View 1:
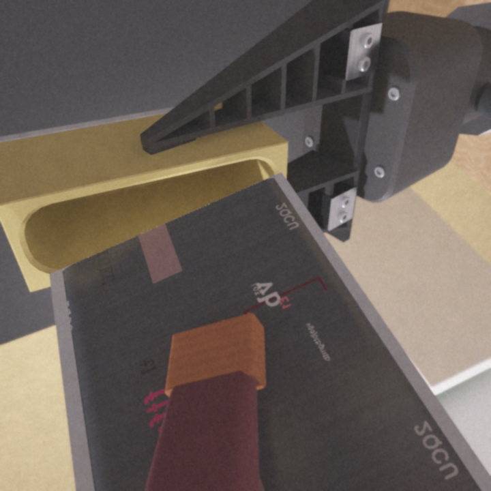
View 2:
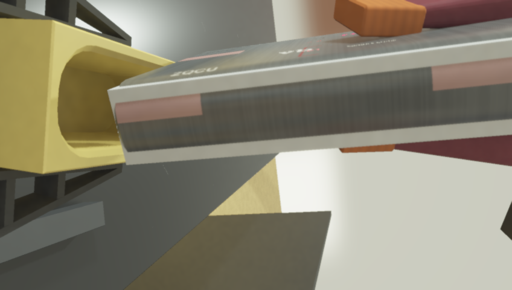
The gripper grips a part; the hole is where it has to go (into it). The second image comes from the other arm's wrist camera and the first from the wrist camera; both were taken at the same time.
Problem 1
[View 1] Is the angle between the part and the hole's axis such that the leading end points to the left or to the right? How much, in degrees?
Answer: Right, 6°

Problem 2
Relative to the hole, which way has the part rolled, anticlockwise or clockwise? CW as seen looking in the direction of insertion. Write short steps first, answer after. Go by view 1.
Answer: Across its leading end, its midline runs from (65, 288) to (286, 190)
Matched to the hole, that would run from (51, 267) to (286, 213)
So it's rolled about 16° anticlockwise
Answer: Anticlockwise

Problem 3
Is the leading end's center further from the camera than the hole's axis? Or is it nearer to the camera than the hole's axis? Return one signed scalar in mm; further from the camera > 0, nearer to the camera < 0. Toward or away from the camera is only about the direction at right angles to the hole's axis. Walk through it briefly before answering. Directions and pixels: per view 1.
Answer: View 1: leading end at (178, 238), hole at (163, 214)
View 2: leading end at (178, 94), hole at (157, 108)
Let g be the gap along the axis, d the offset away from view 1's camera, and s the offset to the right in view 1
s ≈ 0.2 mm
In view 1 it looks 8.4 mm out along the axis: 0.56 g + 0.83 d = 8.4
In view 2 it looks 5.7 mm out along the axis: 0.87 g - 0.15 d - 0.46 s = 5.7
Solving: g = 7.5 mm, d = 5.0 mm
Answer: 5.0

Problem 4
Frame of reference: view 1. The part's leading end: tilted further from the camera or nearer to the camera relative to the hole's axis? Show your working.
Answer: Leading end at (178, 238)
50 mm back along its center line: (234, 382)
If it were straight, that would be at (246, 356)
The difference has a component of 20.1 px further from the camera
At about 2.47 px/mm, that's 20.1 / 2.47 = 8.1 mm
Its tail end leans asin(8.1 / 50) = 9° that way, so its leading end points nearer to the camera
Answer: Nearer

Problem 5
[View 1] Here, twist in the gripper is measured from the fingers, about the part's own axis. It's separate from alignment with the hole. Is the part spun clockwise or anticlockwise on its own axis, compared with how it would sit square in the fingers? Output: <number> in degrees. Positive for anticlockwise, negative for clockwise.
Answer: -9

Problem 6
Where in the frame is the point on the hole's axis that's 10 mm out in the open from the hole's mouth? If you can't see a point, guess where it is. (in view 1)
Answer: (173, 231)

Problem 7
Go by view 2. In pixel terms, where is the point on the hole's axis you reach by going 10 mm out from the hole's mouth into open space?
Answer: (188, 111)

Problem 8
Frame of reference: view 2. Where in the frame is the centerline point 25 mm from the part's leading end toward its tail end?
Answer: (261, 84)

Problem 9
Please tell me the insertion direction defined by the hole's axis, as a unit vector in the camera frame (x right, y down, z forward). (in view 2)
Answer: [-0.96, -0.11, 0.26]

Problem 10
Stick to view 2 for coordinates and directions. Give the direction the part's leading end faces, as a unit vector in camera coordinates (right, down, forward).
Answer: [-0.97, 0.08, 0.22]

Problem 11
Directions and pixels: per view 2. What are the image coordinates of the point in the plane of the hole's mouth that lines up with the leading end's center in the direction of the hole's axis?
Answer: (156, 92)

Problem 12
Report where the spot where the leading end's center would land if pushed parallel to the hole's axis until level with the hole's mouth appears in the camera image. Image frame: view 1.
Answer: (171, 225)

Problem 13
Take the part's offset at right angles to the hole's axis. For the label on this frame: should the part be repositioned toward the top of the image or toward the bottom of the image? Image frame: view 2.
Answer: Bottom

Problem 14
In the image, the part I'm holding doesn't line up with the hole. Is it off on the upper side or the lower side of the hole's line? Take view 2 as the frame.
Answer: upper

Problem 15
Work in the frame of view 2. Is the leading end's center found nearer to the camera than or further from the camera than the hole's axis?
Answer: Nearer

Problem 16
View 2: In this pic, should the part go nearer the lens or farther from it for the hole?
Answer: Farther

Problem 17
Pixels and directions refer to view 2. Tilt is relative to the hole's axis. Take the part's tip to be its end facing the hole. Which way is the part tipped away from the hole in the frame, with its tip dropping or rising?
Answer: dropping
